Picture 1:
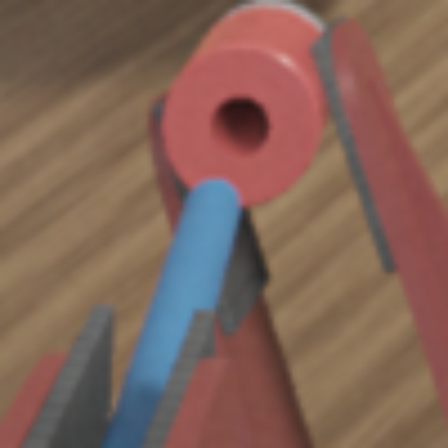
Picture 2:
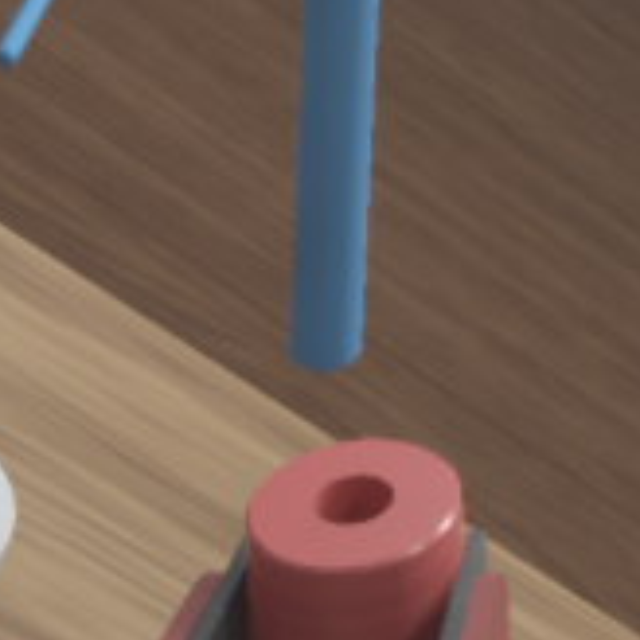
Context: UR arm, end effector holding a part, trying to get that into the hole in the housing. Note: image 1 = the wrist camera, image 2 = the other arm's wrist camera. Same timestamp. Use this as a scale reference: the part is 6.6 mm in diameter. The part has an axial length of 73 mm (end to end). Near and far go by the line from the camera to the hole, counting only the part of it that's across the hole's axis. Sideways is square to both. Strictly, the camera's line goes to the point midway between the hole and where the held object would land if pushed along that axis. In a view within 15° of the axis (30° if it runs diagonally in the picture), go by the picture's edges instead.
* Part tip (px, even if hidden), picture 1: (213, 203)
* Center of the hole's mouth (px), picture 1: (240, 126)
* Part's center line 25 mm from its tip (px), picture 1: (188, 288)
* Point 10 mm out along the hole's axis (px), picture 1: (226, 152)
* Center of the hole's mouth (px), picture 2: (354, 499)
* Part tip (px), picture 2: (324, 360)
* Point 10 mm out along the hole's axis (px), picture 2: (350, 404)
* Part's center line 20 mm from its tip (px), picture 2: (333, 160)
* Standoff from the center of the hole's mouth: 16.6 mm
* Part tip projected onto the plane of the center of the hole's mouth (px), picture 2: (330, 521)
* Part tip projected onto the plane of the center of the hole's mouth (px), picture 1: (238, 156)
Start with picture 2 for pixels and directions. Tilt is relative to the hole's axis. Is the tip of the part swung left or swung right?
It's swung left.
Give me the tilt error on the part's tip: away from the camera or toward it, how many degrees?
Away from the camera, 2°
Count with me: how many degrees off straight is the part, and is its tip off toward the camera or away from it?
2 degrees, away from the camera.
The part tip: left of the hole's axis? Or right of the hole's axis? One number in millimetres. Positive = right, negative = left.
-2.3
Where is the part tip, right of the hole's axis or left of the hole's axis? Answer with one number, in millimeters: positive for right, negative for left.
-2.3
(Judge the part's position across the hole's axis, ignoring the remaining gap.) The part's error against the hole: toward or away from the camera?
Toward
